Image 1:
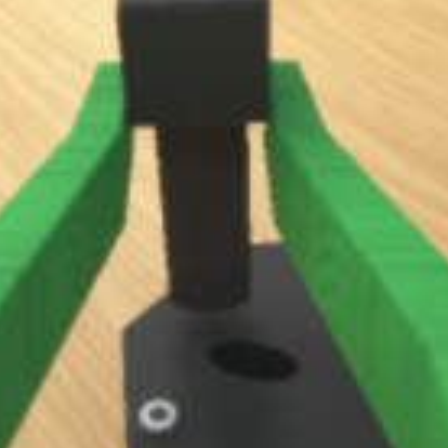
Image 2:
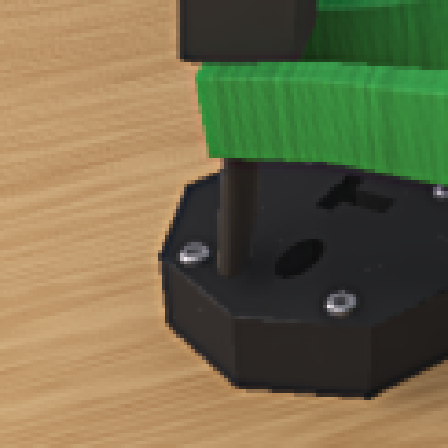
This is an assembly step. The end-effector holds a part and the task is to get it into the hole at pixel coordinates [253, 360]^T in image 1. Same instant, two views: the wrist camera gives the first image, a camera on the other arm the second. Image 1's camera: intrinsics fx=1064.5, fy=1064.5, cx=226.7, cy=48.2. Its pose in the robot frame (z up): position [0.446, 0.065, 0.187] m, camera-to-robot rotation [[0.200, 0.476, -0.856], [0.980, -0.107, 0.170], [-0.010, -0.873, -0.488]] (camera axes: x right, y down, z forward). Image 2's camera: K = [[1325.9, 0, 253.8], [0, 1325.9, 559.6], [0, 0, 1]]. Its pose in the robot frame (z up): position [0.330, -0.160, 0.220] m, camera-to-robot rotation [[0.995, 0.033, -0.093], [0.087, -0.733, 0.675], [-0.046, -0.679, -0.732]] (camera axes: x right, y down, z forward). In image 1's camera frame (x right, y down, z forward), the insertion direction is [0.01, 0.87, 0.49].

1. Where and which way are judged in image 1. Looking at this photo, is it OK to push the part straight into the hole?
Not yet. Tilt the part's top 7° to the far side, pivoting on its tip. Twist it 18° clockwise, as seen from its top. Shift the part 7.7 mm right and 12.9 mm to the near side. Then guide it straight in.

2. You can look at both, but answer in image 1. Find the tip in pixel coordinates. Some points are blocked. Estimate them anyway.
(210, 298)

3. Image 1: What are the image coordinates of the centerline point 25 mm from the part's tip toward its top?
(205, 203)

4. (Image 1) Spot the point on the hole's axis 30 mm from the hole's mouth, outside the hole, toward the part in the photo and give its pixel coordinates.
(253, 229)

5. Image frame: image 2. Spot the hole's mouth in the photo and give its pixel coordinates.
(299, 258)

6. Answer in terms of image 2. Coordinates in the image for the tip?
(235, 258)

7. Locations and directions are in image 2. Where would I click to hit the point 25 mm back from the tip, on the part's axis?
(241, 162)

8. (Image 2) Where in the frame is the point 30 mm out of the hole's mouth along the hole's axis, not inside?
(296, 138)

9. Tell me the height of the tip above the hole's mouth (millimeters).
3.1 mm

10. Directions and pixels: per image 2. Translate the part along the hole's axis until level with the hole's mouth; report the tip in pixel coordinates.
(236, 270)

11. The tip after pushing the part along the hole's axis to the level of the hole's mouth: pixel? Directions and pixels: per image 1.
(210, 311)
